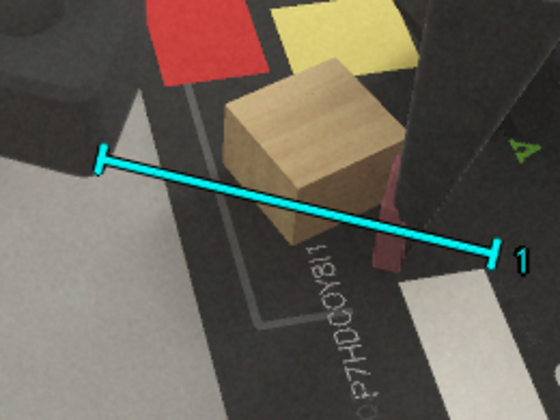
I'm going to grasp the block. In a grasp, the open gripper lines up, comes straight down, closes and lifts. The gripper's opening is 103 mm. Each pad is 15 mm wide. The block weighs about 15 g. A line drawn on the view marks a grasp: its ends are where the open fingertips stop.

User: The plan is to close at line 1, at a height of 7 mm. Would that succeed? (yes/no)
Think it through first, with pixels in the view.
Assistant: Open fingertips: (101, 159) and (494, 253)
Way in: clear.
The fingers overlap it by 15 mm from their tips.
They meet a corner or a slope.
That's too steep for friction to hold.
Answer: no
